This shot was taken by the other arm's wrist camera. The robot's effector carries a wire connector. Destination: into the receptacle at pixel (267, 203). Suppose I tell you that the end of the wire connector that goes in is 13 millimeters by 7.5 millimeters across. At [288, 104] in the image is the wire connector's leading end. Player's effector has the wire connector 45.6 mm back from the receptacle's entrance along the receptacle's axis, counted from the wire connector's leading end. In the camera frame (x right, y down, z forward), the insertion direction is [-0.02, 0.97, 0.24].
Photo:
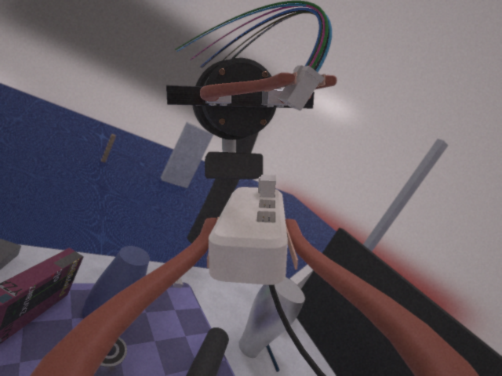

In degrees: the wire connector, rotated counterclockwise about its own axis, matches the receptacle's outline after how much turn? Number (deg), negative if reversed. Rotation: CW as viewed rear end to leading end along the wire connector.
-19
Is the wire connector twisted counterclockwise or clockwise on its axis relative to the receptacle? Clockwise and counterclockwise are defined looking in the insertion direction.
counterclockwise
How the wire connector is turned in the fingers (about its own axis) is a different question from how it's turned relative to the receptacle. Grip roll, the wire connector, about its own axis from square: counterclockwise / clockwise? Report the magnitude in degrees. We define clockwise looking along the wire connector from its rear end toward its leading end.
clockwise, 3°
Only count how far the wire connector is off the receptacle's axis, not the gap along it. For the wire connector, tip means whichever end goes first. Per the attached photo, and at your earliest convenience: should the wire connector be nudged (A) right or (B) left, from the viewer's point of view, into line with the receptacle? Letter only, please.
B
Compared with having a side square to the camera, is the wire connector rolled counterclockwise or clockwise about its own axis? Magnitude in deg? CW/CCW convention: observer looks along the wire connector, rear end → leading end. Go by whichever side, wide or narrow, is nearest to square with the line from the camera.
counterclockwise, 20°
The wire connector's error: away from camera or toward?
Toward the camera.
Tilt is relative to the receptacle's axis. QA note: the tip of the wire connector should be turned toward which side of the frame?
Right
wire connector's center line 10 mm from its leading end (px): [302, 82]
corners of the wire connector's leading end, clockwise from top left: [277, 98], [286, 101], [301, 111], [290, 107]
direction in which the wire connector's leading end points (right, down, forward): [-0.52, 0.82, 0.24]
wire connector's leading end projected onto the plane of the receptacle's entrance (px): [283, 207]
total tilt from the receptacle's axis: 31°
